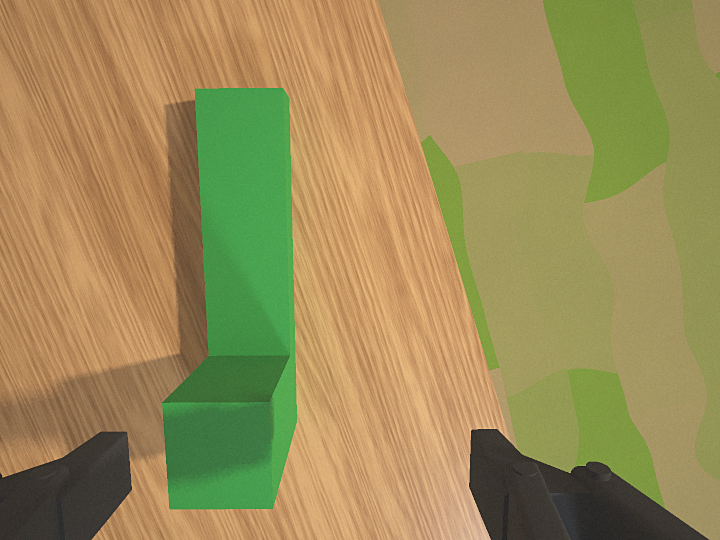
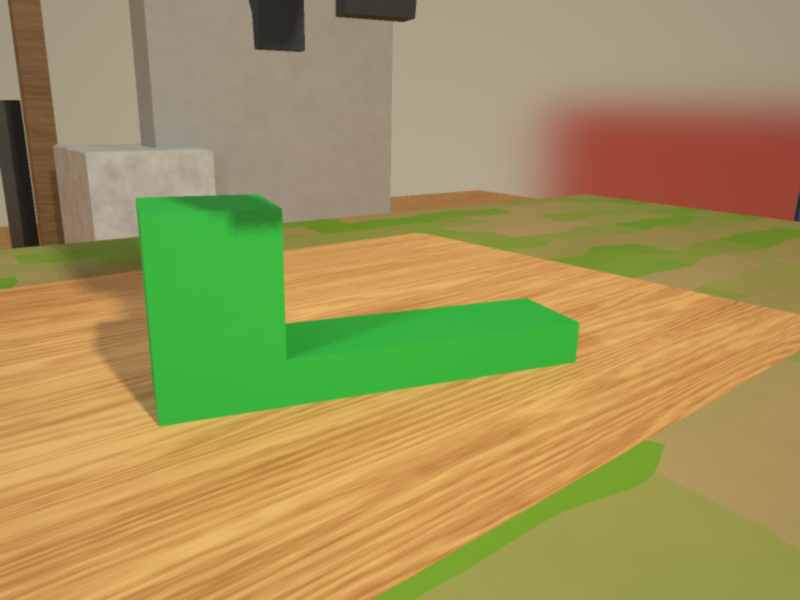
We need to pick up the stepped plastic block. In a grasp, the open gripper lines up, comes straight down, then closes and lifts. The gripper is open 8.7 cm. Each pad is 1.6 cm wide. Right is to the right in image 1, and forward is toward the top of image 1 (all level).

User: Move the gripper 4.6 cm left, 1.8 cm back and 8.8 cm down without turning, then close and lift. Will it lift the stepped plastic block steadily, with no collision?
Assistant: Yes

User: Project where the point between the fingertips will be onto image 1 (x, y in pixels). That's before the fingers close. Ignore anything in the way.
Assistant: (224, 389)

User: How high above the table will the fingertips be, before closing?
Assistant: 3.3 cm

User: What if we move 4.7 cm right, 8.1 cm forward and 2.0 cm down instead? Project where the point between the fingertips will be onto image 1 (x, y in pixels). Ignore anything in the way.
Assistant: (473, 146)

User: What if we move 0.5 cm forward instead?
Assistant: (298, 443)

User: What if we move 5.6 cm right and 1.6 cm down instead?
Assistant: (499, 428)

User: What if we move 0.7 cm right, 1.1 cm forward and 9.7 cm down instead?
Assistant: (340, 322)

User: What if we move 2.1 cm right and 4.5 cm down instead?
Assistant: (375, 388)

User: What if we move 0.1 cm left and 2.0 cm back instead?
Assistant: (299, 532)

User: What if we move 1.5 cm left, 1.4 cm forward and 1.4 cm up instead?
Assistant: (225, 439)
